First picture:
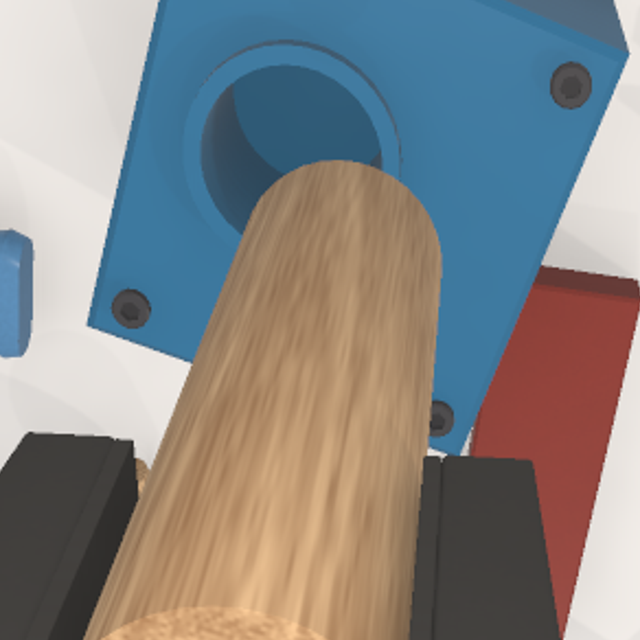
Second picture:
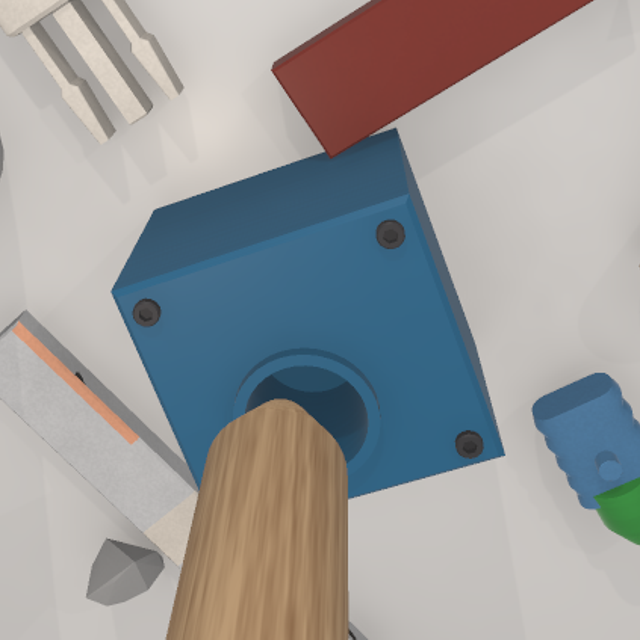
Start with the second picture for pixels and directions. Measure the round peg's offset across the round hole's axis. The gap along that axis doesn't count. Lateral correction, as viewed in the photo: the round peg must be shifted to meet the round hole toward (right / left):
Right
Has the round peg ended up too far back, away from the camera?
No
